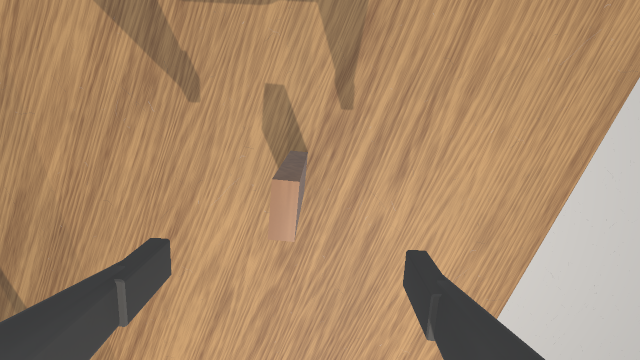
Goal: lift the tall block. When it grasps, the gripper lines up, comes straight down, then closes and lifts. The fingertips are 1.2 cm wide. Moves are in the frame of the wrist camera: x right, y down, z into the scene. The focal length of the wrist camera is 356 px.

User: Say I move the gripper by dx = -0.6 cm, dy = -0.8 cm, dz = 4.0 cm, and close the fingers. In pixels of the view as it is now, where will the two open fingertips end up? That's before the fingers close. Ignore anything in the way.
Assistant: [193, 223] and [372, 232]

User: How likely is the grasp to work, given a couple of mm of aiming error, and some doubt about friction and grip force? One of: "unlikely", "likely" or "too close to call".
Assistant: likely

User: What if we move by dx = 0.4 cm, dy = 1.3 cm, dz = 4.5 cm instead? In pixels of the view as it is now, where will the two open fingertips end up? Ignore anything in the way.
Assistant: [217, 262] and [391, 271]

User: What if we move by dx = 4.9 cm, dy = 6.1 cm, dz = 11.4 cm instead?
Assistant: [310, 309] and [436, 315]

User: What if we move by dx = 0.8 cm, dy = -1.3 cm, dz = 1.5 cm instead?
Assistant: [205, 218] and [415, 228]

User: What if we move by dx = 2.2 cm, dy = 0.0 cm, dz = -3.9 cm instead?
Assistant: [191, 289] and [520, 304]
